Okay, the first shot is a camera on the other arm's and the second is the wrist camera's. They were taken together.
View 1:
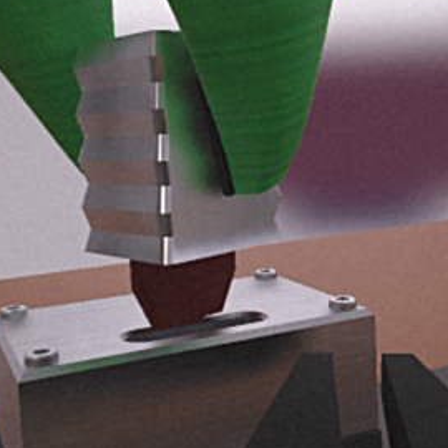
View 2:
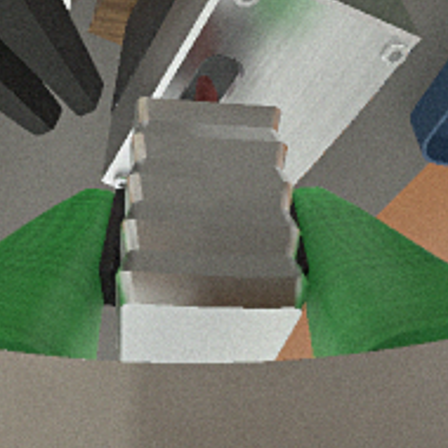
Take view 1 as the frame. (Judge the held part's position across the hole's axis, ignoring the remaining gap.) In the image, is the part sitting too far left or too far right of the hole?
Left
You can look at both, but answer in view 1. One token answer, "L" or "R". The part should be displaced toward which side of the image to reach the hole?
R
